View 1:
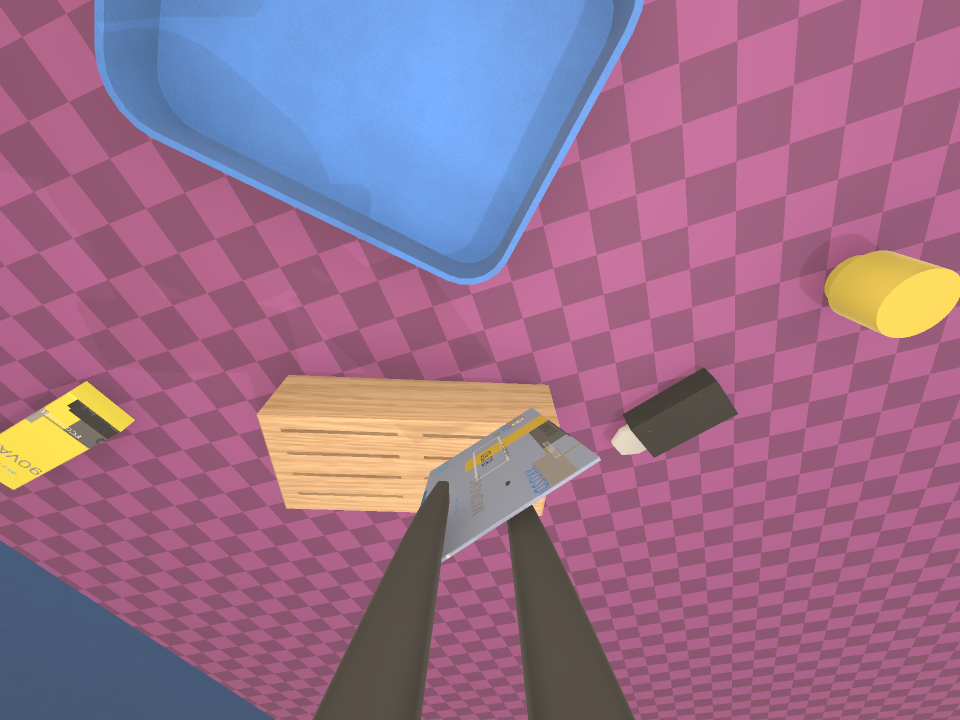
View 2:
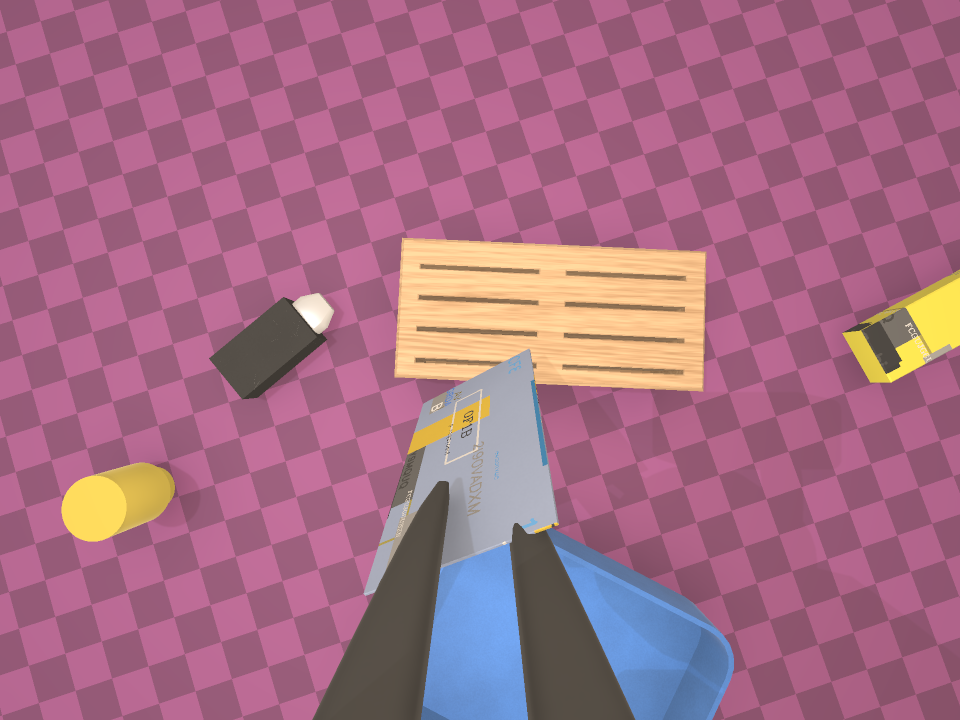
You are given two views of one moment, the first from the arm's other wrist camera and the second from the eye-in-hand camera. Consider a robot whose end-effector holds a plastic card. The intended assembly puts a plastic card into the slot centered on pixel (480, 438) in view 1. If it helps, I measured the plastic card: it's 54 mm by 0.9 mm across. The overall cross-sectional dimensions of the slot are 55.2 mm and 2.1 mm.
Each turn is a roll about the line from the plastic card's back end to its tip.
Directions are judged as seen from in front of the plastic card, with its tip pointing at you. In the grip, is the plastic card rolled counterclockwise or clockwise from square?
Clockwise
